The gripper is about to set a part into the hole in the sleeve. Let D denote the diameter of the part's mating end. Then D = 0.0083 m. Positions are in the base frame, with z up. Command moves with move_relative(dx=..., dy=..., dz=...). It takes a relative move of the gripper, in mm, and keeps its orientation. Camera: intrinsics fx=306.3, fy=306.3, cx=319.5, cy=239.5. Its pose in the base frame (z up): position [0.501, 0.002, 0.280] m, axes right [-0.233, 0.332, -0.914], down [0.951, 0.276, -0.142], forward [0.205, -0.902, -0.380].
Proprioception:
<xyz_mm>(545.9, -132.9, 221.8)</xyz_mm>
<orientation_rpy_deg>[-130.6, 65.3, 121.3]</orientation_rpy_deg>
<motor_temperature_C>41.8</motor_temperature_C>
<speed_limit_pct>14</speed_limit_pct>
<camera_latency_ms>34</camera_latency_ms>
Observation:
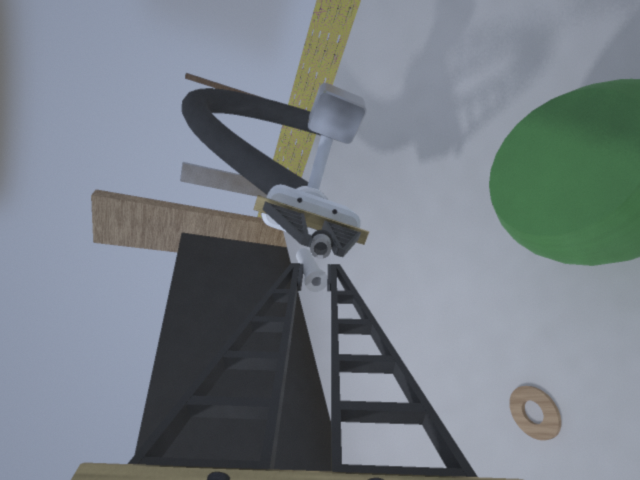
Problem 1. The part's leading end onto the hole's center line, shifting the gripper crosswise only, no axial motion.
move_relative(dx=-1.8, dy=3.3, dz=-8.5)
